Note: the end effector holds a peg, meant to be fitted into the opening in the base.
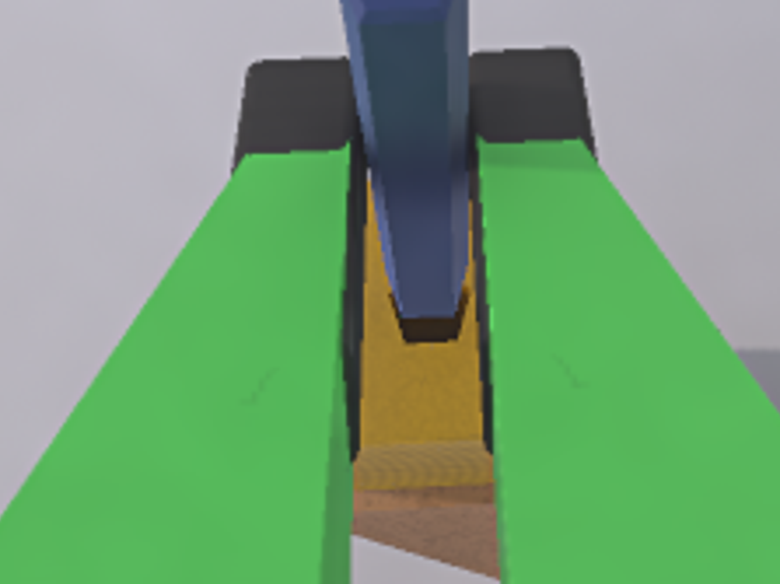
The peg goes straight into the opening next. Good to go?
Yes. It's lined up and straight, so guide it straight in.
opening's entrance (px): (430, 305)
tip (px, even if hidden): (427, 281)
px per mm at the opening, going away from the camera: 9.5
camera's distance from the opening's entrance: 17.7 cm
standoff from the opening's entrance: 9 mm
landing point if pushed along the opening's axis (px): (431, 305)
